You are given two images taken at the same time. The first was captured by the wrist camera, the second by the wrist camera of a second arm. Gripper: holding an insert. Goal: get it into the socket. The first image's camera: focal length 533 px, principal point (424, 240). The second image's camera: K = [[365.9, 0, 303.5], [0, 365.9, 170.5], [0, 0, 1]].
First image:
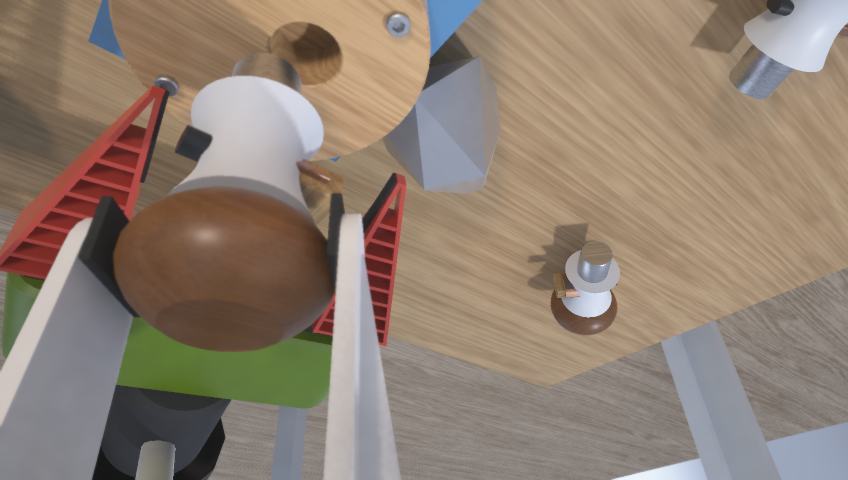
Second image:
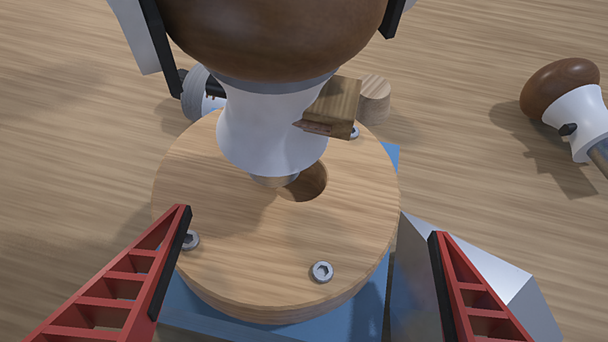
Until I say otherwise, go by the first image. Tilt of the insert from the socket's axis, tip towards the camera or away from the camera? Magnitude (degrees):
towards, 2 degrees
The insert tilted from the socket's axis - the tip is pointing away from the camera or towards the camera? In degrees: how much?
towards, 2 degrees
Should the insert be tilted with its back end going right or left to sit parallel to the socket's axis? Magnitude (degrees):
left, 1 degree
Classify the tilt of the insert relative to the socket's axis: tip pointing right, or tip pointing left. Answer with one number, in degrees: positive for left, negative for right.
1
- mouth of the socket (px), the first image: (305, 56)
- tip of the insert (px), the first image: (267, 79)
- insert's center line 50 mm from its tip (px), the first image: (239, 232)
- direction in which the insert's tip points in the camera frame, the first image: [-0.04, -0.82, 0.57]
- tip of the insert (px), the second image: (274, 164)
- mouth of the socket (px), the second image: (298, 176)
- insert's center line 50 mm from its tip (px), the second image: (272, 30)
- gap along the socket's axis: 11.1 mm
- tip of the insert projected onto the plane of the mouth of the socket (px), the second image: (274, 183)
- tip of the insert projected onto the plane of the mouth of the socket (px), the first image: (273, 54)
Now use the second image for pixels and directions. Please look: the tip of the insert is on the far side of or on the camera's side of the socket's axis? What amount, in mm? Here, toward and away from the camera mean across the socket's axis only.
camera's side, 3.1 mm
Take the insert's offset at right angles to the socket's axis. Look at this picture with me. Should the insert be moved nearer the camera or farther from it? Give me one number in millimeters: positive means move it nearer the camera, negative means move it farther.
-3.1 mm
